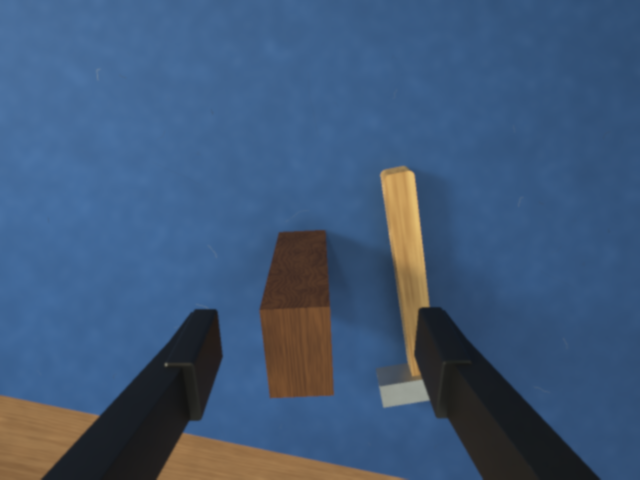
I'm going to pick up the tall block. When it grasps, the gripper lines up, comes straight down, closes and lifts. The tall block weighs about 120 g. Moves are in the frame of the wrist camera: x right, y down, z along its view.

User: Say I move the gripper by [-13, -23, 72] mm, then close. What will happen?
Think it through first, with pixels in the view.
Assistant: Open fingertips: [229, 261] and [360, 260]
Their height above the table: 75 mm
Way in: clear.
The fingers overlap it by 33 mm from their tips.
They only catch its edge, so the first finger pushes it aside.
Answer: A finger catches its edge, and pushes it aside.

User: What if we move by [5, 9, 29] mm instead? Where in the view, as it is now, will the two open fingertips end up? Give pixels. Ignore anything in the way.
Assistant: [248, 337] and [410, 336]

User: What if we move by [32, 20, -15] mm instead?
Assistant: [305, 403] and [522, 401]

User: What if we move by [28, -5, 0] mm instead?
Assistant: [295, 319] and [490, 317]

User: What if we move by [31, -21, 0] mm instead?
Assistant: [303, 276] and [498, 275]
